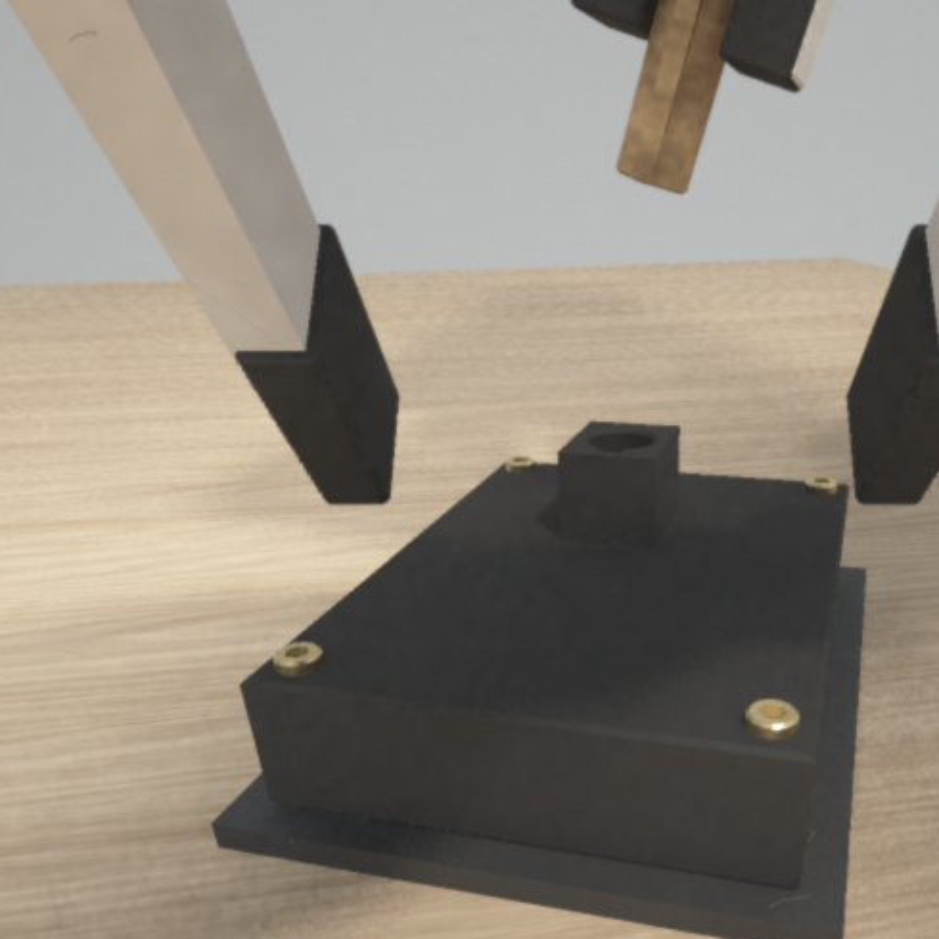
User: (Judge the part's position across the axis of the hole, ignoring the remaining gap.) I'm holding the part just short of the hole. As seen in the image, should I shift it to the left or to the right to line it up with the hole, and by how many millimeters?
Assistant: To the left, 5 mm
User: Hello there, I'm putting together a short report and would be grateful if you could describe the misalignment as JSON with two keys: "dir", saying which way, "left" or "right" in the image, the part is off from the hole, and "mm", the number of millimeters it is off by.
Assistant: {"dir": "right", "mm": 5}
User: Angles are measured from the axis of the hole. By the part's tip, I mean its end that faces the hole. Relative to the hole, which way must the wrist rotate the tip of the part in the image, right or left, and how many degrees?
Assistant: Right, 17 degrees
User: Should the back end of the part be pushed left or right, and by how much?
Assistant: Left, 17°
